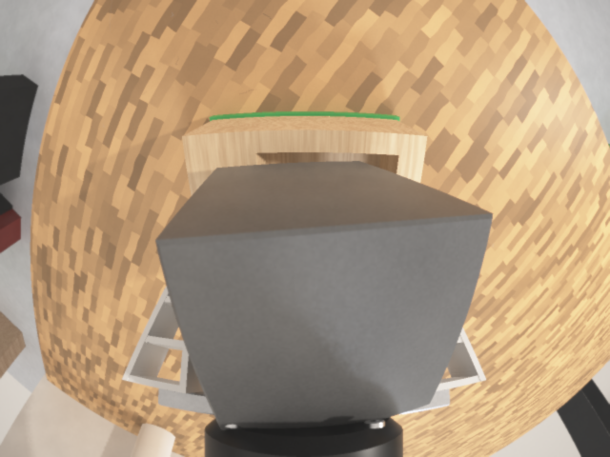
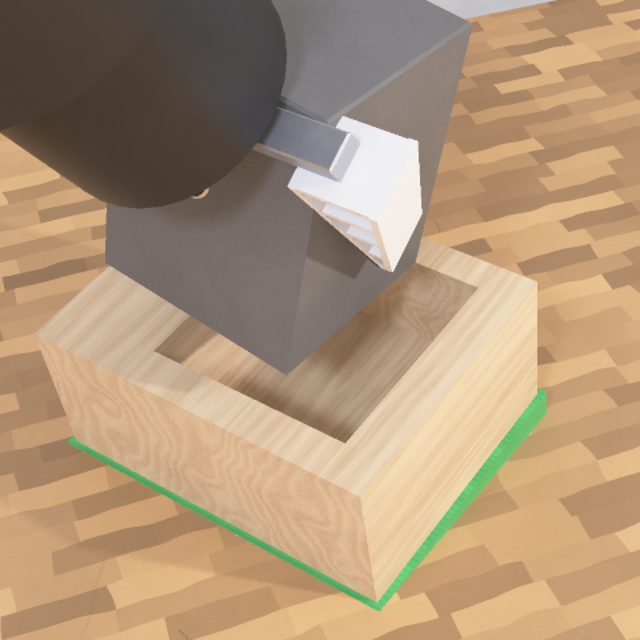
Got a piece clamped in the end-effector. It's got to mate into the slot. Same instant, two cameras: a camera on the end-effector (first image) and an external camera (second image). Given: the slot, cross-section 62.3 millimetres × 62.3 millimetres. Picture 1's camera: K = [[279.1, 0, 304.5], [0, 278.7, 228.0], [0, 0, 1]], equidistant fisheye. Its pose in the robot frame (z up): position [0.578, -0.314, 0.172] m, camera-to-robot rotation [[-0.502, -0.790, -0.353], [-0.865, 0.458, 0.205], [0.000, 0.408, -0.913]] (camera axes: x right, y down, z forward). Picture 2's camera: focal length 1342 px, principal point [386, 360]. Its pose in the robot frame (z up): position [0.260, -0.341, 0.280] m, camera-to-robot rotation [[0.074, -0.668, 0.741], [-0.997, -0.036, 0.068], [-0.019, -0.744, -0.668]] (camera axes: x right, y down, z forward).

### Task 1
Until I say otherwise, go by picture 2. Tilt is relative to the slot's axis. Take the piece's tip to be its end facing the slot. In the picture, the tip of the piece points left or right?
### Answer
left

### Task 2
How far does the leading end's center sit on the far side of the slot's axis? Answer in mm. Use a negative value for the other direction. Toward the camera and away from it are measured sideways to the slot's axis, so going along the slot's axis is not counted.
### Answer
+10.9

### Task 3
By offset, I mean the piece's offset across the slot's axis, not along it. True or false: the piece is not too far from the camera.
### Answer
False
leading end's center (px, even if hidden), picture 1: [292, 230]
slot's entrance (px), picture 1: [326, 217]
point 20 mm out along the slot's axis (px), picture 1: [329, 240]
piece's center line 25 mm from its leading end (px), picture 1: [302, 256]
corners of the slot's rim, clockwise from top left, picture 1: [255, 153], [398, 155], [381, 268], [265, 268]
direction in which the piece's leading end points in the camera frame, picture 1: [-0.18, -0.34, 0.92]
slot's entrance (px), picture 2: [317, 319]
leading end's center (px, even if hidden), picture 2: [264, 264]
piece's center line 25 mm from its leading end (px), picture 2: [274, 189]
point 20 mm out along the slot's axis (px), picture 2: [308, 264]
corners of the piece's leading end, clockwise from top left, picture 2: [109, 264], [246, 170], [411, 264], [285, 374]
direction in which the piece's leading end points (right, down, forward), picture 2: [-0.16, 0.70, 0.70]
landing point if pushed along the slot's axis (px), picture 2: [271, 298]
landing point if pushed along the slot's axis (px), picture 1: [293, 216]
